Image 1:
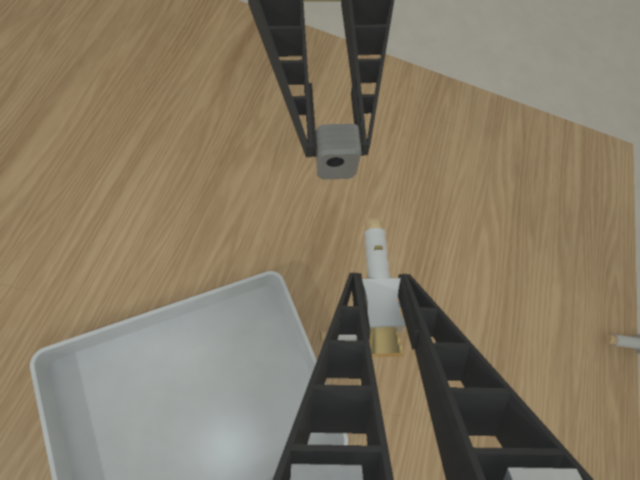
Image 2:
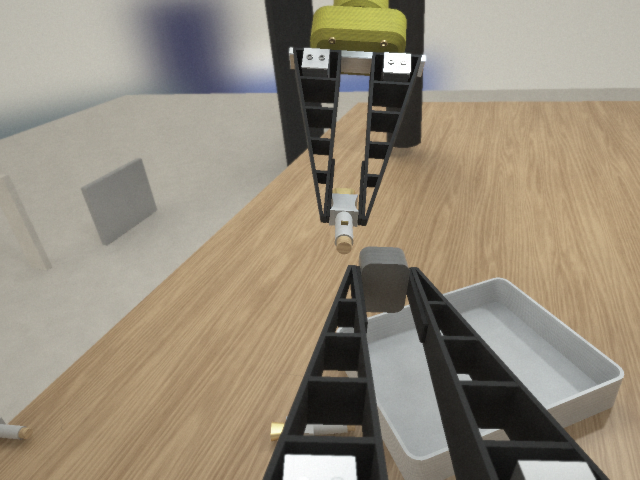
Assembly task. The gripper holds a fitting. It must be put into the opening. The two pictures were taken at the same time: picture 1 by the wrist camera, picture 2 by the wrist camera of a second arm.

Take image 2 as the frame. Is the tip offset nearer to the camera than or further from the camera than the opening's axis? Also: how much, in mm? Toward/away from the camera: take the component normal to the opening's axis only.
6.6 mm further
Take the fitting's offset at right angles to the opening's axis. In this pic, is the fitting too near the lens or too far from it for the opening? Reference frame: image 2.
Too far
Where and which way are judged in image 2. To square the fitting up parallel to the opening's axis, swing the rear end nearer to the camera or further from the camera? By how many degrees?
3 degrees further
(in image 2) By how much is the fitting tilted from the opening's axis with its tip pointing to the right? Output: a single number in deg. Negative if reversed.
-3
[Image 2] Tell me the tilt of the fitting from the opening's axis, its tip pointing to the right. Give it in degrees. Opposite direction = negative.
-3
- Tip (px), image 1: (373, 222)
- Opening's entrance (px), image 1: (335, 162)
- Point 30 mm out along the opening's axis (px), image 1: (340, 218)
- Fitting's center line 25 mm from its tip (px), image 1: (378, 270)
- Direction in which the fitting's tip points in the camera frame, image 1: [-0.03, -0.90, 0.44]
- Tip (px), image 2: (344, 248)
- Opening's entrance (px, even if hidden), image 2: (384, 260)
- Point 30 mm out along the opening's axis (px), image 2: (377, 230)
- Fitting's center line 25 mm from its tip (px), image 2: (343, 224)
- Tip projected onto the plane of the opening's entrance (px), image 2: (346, 278)
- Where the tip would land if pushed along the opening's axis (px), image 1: (367, 172)
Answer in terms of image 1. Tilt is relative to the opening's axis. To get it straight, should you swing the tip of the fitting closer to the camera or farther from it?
closer
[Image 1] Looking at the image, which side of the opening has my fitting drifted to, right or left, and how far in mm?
Right, 15.2 mm
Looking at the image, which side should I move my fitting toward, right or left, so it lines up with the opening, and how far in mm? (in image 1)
Left, 15.2 mm
